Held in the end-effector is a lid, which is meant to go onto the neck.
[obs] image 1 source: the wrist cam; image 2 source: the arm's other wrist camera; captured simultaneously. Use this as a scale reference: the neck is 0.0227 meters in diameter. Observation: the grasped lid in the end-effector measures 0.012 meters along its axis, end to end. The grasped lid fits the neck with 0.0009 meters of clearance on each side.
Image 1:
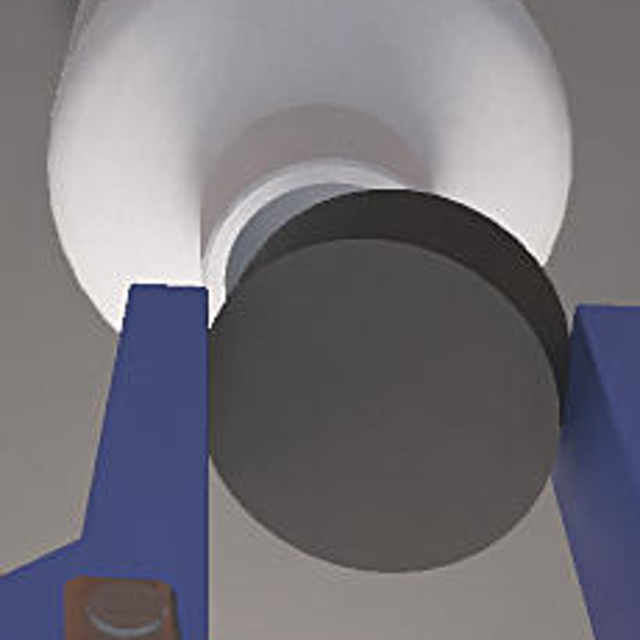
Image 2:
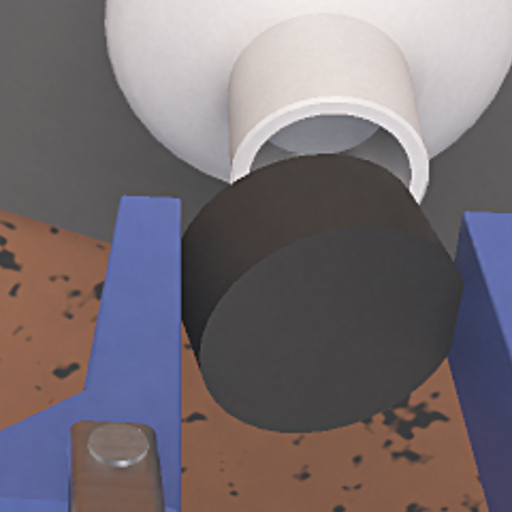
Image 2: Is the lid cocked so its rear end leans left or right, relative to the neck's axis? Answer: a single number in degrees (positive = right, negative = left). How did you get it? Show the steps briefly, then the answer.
Leading end at (296, 258)
10 mm back along its center line: (326, 319)
If it were straight, that would be at (301, 321)
The difference has a component of 24.2 px right
At about 9.88 px/mm, that's 24.2 / 9.88 = 2.4 mm
Its rear end leans asin(2.4 / 10) = 14° that way, so its leading end points left
Answer: 14
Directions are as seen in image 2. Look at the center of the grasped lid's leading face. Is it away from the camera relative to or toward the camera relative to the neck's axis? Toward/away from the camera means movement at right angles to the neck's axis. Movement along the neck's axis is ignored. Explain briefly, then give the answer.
Image 2: leading end at (296, 258), neck at (329, 179)
Image 1: leading end at (396, 348), neck at (329, 281)
Let g be the gap along the axis, d the offset away from image 2's camera, and s the offset to the right in image 2
s ≈ -4.5 mm
In image 2 it looks 8.0 mm out along the axis: 0.61 g + 0.79 d + 0.02 s = 8.0
In image 1 it looks 6.4 mm out along the axis: 0.36 g - 0.93 d - 0.06 s = 6.4
Solving: g = 14.5 mm, d = -1.0 mm
Answer: Toward
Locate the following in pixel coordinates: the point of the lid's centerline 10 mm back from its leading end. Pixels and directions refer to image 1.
(377, 398)
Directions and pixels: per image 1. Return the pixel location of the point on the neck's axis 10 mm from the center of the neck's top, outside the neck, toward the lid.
(337, 324)
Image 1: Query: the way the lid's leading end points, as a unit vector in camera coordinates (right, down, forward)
[0.30, -0.34, 0.89]
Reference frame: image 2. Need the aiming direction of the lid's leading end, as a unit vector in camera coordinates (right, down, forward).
[-0.18, -0.58, 0.79]
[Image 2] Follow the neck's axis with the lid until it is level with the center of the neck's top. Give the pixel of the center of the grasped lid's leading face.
(289, 176)
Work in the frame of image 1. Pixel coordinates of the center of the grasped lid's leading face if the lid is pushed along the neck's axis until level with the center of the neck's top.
(380, 286)
